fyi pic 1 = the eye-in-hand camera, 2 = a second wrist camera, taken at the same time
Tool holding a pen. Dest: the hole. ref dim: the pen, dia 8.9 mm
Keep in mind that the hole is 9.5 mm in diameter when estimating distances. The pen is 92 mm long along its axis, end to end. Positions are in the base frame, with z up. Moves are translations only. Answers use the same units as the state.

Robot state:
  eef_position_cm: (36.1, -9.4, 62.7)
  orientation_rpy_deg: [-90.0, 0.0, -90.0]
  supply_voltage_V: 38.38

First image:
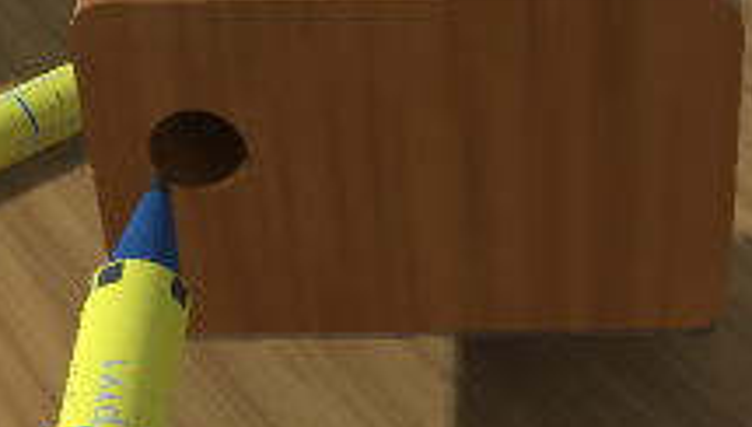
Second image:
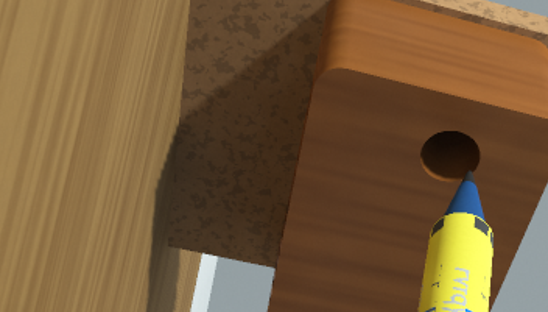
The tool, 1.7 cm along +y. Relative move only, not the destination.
(0.0, 1.7, 0.0)

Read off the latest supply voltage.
38.38 V
